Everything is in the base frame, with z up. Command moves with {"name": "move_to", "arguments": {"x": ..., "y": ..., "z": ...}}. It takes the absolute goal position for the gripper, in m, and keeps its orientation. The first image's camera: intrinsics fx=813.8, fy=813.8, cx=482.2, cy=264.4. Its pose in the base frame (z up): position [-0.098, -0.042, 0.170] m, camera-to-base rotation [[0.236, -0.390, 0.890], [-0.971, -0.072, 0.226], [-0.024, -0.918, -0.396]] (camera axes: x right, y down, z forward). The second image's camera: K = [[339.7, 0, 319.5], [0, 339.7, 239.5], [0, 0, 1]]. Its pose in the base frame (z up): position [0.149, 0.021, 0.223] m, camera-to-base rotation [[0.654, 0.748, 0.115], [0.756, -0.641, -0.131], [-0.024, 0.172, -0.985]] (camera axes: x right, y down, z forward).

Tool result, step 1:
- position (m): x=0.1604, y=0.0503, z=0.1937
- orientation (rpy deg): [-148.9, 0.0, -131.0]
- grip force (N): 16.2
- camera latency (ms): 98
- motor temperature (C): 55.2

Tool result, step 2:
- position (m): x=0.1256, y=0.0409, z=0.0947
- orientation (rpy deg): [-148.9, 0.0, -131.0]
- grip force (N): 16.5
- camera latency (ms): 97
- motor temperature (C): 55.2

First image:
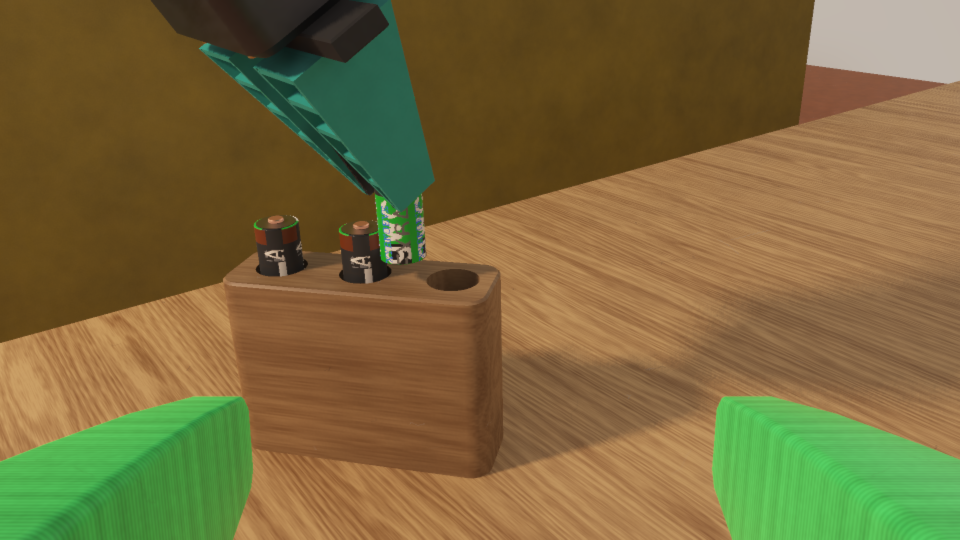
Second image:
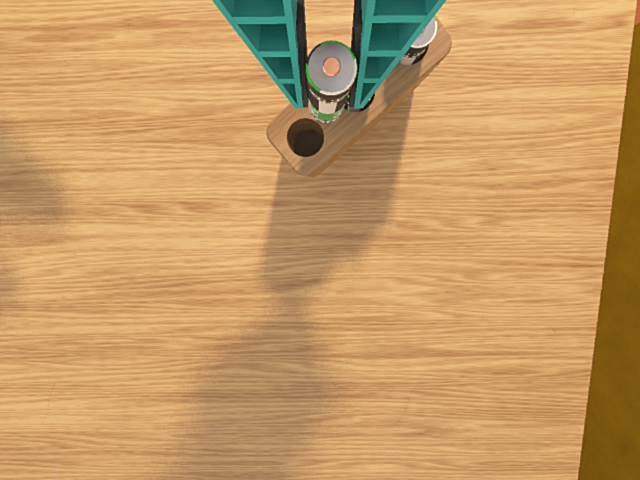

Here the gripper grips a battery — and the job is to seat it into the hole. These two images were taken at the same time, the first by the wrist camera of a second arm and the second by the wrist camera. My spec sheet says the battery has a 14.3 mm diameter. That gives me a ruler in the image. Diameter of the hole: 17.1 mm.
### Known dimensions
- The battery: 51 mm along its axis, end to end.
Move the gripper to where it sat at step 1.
{"name": "move_to", "arguments": {"x": 0.1604, "y": 0.0503, "z": 0.1937}}

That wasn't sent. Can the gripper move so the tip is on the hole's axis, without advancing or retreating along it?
{"name": "move_to", "arguments": {"x": 0.1286, "y": 0.0259, "z": 0.0947}}
